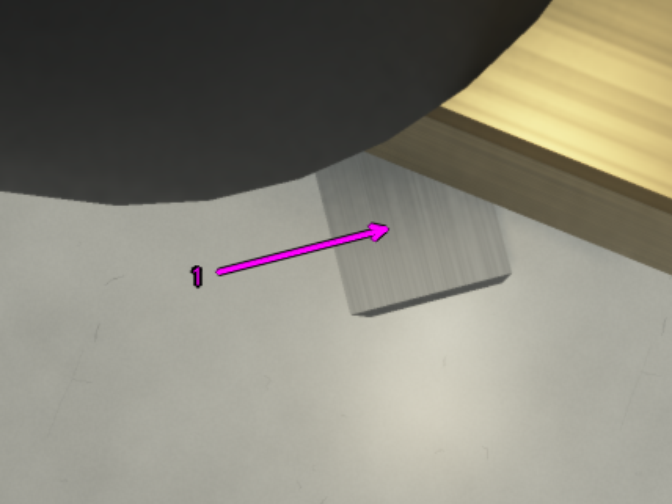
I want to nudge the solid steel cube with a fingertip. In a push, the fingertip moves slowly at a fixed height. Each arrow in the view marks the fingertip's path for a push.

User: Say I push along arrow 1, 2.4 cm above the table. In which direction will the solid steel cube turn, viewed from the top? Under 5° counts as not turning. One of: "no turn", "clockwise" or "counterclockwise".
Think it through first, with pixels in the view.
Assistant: The push goes from (219, 271) to (384, 229).
In the view, it goes mostly right.
The center of mass is at (415, 225).
The push's line passes through the center of mass.
Pushing right, through the center of mass, slides it with almost no turn.
Answer: no turn
